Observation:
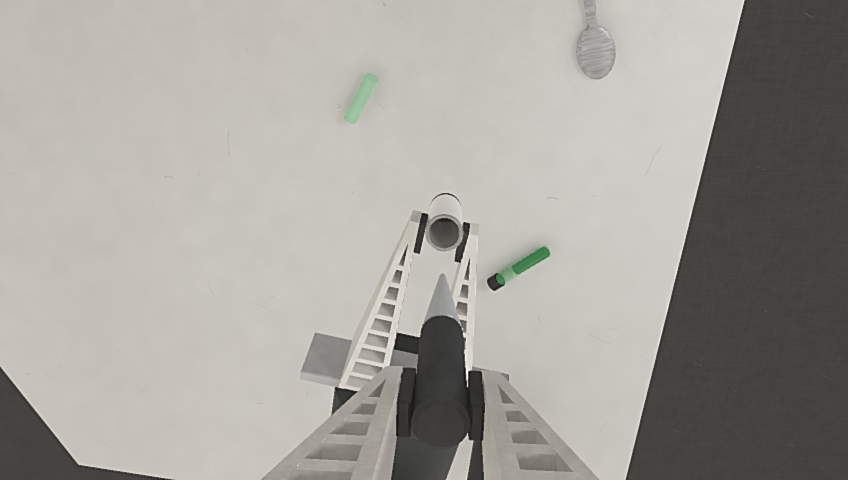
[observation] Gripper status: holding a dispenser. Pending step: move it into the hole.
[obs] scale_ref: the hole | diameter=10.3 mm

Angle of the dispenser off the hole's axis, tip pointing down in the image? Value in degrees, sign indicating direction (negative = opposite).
-1
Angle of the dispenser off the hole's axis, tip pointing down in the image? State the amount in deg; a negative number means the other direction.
-1
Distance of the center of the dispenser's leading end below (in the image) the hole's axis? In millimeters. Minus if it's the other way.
8.8
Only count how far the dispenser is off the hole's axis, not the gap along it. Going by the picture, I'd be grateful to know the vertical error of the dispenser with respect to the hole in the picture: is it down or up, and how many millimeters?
Down, 8.8 mm
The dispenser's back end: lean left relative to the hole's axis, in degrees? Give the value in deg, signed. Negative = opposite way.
-1
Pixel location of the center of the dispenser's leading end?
(442, 276)
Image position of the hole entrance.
(444, 233)
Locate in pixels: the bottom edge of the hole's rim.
(444, 248)
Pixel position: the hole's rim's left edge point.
(428, 233)
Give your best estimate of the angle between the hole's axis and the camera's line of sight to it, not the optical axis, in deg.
11 deg
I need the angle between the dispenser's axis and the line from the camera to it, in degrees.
16 deg
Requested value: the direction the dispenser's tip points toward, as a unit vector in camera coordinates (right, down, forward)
[0.02, -0.22, 0.97]
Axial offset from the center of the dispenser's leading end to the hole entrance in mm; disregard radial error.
Hard to tell from nearly end-on: about 11 to 33 mm. A side view would settle it.
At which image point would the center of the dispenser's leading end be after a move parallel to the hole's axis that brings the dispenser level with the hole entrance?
(443, 258)
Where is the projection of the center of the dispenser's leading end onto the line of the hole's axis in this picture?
(443, 247)
